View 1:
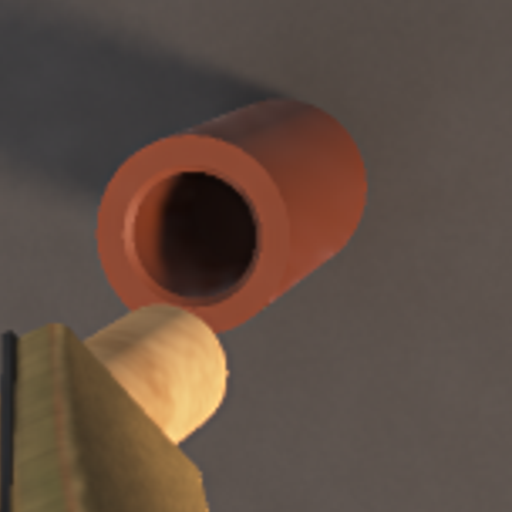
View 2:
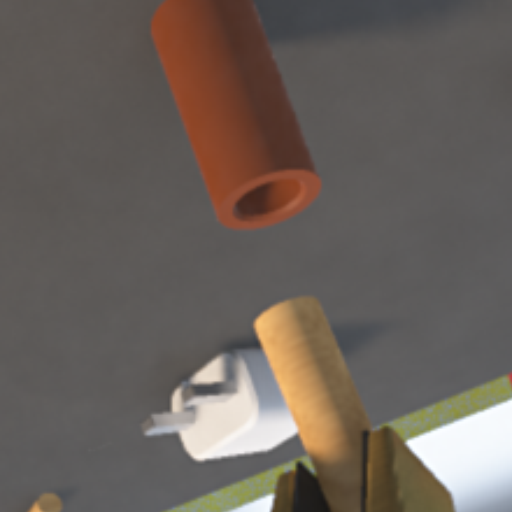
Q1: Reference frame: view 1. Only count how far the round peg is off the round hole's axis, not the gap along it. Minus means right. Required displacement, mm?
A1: 3.3 mm
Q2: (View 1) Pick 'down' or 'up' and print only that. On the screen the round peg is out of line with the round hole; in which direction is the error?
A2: down
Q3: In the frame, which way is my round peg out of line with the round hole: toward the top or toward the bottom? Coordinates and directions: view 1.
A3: bottom
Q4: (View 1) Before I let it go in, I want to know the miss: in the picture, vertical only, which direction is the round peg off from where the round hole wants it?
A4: Down
